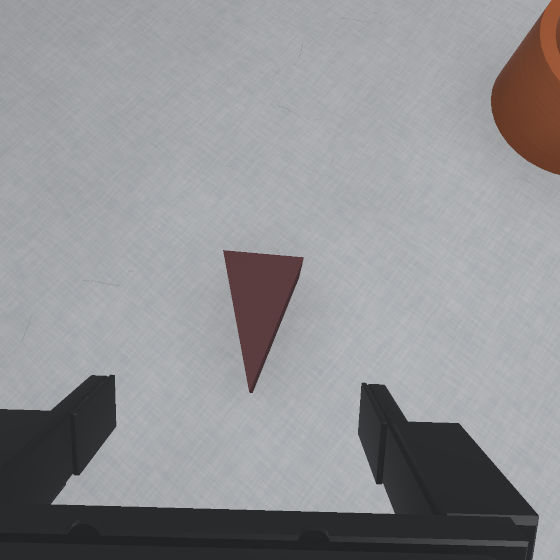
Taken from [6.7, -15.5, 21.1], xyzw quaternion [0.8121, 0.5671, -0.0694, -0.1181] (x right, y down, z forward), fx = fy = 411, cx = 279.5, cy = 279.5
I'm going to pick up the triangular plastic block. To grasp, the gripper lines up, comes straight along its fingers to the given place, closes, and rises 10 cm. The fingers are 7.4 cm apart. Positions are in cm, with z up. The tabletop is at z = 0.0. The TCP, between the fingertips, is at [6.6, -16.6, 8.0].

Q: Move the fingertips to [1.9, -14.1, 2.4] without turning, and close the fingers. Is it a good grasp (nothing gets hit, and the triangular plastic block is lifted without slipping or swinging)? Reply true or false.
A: true
